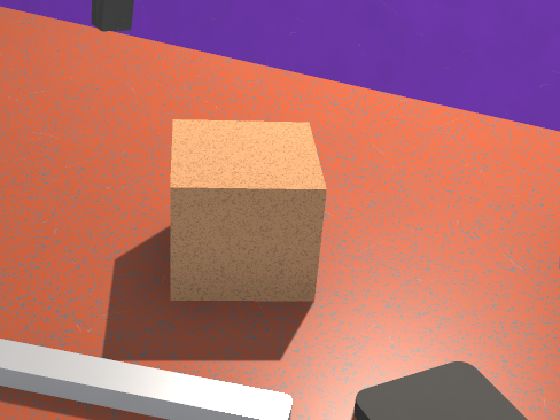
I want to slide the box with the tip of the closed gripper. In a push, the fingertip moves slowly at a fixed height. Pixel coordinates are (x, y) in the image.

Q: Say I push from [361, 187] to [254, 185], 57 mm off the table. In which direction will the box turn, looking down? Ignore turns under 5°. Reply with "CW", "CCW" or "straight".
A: straight
